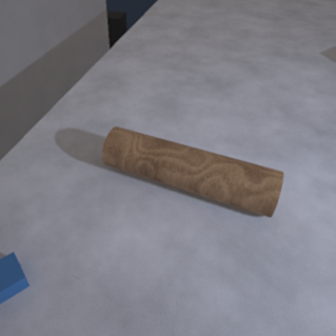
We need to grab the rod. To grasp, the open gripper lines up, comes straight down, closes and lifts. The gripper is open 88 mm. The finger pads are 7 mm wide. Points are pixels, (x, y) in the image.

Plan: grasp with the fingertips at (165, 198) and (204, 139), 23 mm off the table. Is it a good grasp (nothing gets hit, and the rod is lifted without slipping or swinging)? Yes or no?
Yes
